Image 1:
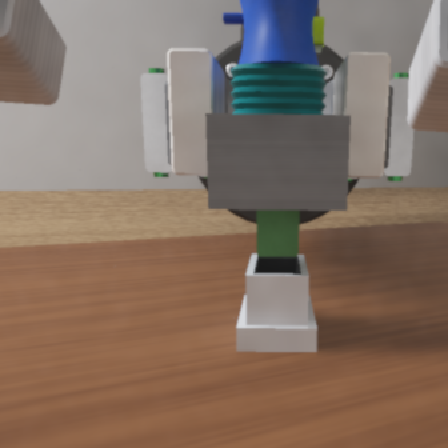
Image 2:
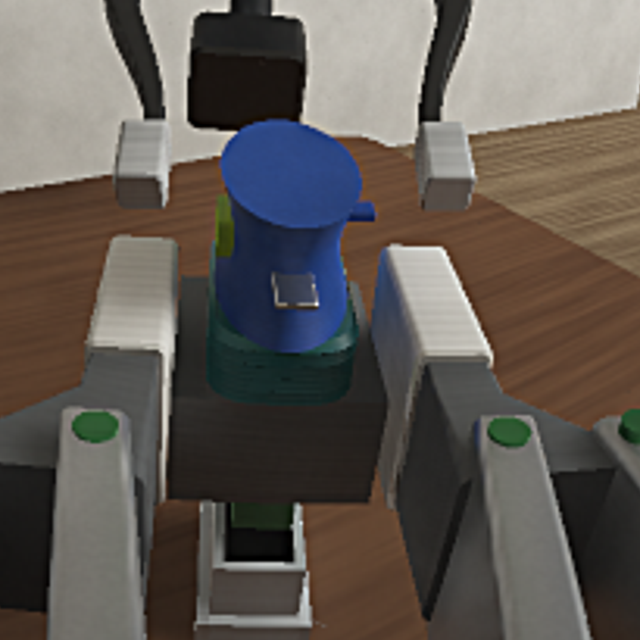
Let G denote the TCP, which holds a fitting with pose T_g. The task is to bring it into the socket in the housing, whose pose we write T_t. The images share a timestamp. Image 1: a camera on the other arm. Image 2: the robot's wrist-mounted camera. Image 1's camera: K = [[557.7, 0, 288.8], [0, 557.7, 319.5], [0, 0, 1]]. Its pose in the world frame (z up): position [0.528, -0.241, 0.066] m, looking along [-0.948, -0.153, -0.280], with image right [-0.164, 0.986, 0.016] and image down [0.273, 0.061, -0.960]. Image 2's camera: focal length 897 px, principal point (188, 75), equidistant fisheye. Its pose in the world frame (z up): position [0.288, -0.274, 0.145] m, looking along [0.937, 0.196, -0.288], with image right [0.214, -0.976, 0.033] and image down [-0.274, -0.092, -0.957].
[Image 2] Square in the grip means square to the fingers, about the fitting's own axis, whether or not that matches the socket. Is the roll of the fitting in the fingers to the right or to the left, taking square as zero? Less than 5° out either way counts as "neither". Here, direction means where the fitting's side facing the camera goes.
neither
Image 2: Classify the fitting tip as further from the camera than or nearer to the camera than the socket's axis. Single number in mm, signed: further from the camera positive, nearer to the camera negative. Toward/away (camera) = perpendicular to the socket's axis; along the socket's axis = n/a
+2.1
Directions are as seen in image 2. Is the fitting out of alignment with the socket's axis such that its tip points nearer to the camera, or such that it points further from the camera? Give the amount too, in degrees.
0°
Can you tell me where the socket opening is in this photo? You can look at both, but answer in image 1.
(277, 264)
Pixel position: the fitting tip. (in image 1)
(277, 248)
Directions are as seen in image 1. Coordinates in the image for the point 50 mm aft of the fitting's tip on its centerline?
(279, 15)
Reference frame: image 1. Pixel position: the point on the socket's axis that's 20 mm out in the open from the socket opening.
(278, 179)
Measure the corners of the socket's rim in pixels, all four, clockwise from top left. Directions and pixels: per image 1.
(259, 255), (295, 256), (298, 273), (256, 273)
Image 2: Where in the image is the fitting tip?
(259, 481)
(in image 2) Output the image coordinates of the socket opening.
(257, 508)
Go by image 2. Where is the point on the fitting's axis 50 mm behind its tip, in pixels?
(287, 203)
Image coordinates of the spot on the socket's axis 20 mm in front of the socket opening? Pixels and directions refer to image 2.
(267, 414)
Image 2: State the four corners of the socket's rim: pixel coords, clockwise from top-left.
(227, 461), (283, 462), (291, 559), (227, 558)
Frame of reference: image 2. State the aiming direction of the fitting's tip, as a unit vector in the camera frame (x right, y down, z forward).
[-0.04, 0.96, 0.29]
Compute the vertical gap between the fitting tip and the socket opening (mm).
4.1 mm
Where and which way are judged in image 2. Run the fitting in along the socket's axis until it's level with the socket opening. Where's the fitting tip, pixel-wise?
(257, 499)
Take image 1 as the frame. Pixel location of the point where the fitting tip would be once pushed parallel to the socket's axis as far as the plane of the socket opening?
(277, 265)
